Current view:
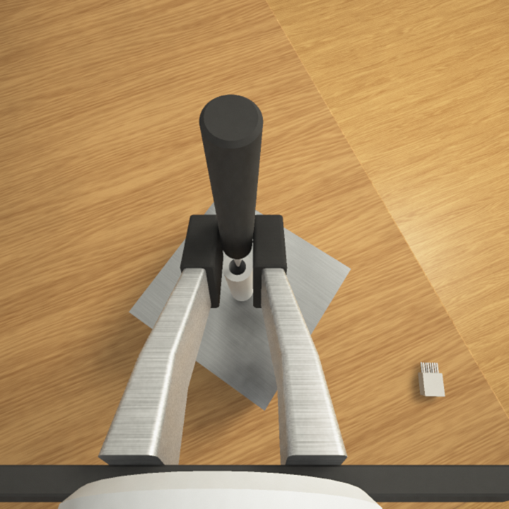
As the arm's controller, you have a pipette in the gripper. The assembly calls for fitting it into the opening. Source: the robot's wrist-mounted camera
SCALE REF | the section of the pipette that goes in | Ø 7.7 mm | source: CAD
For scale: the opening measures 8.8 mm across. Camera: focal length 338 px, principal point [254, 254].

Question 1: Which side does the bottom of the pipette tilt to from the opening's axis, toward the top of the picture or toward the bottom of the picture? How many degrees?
Down, 0.1 degrees
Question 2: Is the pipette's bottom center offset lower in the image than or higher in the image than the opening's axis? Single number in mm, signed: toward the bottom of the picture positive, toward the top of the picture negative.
-1
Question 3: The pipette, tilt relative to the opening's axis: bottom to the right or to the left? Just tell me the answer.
Left
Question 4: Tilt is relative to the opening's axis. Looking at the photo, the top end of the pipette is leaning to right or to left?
right
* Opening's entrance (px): [237, 266]
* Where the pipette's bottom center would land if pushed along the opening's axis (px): [238, 265]
